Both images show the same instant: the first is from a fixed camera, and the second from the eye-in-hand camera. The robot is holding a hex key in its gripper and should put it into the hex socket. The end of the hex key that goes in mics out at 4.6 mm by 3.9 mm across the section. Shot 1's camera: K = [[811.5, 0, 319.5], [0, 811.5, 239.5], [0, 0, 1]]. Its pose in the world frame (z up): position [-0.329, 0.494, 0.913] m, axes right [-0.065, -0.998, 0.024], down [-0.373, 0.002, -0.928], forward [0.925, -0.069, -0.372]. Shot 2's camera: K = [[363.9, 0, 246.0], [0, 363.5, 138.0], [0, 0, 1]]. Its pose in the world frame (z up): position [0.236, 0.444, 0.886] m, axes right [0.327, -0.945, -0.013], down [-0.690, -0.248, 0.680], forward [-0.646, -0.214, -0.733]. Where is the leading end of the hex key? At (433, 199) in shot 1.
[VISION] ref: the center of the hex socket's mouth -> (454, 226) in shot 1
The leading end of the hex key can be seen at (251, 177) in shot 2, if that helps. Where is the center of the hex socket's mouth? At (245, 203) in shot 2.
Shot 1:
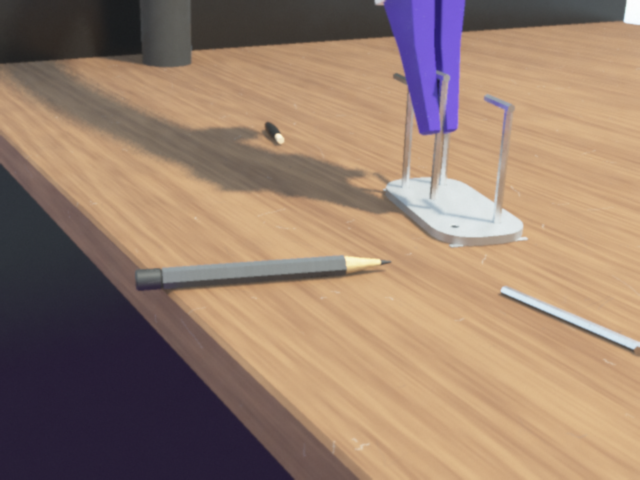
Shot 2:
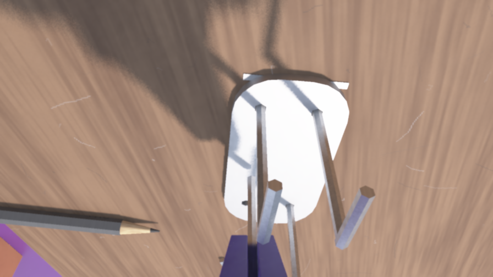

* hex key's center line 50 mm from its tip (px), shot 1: (441, 112)
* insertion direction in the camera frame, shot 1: [-0.02, 0.93, 0.37]
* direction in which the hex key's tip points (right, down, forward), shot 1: [-0.04, 0.93, 0.37]
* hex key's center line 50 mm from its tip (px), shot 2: (252, 271)
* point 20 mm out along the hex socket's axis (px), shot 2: (245, 233)
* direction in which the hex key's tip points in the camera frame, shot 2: [0.00, -0.68, 0.73]
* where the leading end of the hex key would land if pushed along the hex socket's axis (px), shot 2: (251, 169)
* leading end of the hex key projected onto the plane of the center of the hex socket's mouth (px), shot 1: (432, 208)
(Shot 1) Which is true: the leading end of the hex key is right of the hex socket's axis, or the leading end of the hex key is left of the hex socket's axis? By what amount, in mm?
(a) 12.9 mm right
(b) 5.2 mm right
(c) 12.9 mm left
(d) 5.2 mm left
c
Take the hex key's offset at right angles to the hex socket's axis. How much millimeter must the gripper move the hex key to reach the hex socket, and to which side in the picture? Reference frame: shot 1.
12.9 mm to the right
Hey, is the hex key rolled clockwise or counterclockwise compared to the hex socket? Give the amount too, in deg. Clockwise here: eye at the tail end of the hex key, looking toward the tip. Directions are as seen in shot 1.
Unclear from this view: somewhere between 14° clockwise and 26° counterclockwise. I'd look again from closer, or from another side.
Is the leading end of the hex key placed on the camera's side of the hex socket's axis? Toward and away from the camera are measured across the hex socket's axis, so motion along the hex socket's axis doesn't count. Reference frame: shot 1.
no
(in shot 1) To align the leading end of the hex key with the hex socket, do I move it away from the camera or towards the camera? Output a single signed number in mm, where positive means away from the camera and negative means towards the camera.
-25.7
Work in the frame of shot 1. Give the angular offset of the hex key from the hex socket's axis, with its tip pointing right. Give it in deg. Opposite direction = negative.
-1
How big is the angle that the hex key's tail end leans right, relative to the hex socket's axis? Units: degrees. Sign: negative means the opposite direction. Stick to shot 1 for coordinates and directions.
+1
